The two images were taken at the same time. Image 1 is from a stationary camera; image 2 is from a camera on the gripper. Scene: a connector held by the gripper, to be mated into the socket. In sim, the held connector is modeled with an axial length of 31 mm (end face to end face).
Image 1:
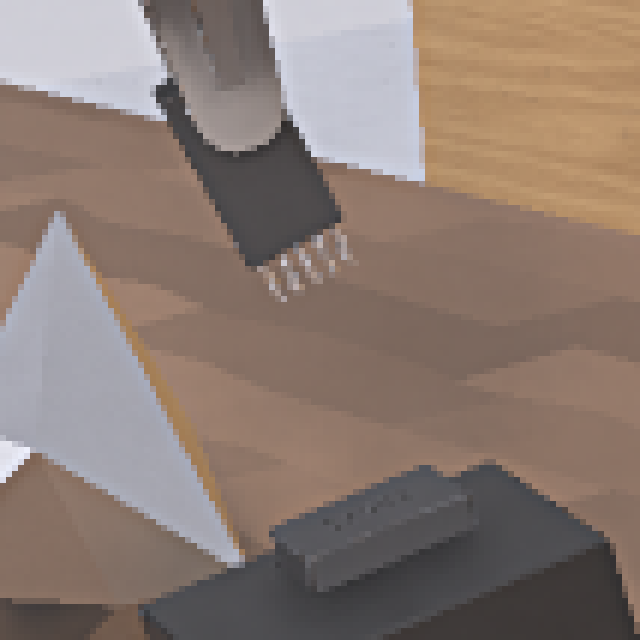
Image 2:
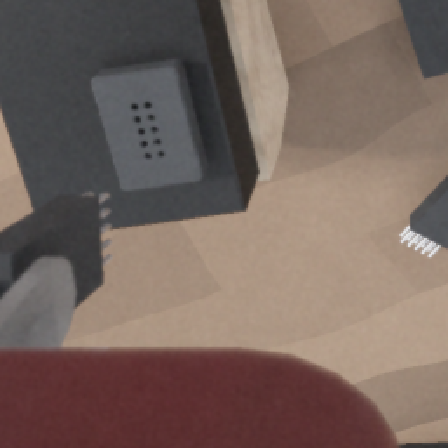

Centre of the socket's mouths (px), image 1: x=367, y=510
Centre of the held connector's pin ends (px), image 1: x=314, y=277
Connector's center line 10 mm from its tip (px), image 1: x=279, y=212
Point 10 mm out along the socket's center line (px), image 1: x=344, y=440
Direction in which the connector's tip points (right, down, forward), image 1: [0.36, 0.72, 0.59]
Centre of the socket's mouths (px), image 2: x=147, y=131
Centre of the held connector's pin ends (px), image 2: x=100, y=225
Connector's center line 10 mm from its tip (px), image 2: x=71, y=247
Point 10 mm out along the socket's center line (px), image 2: x=132, y=153
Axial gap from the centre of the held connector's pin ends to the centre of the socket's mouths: 31.5 mm
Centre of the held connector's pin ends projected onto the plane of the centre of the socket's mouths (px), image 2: x=152, y=145
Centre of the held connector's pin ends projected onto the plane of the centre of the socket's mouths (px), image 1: x=387, y=501
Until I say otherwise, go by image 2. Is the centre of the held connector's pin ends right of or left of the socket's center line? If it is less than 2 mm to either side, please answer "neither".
neither
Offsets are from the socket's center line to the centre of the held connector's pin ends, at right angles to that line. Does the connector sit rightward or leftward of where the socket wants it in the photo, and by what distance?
Rightward, 0.6 mm
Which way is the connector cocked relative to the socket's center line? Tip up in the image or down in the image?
Down
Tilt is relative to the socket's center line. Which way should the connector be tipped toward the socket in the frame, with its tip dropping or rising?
rising
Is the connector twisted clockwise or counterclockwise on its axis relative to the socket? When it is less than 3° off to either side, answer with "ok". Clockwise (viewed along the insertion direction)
Clockwise
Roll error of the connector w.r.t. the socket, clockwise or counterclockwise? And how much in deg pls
8° clockwise
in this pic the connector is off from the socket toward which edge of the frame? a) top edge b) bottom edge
b
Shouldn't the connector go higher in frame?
Yes
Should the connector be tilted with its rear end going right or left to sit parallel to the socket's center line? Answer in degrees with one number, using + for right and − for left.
6
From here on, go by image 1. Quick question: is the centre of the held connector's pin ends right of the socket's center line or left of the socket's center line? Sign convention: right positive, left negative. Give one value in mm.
2.9
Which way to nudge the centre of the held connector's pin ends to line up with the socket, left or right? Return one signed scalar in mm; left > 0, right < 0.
2.9
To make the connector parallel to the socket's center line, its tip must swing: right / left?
Left
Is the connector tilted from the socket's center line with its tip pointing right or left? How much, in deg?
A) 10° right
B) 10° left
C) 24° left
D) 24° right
A
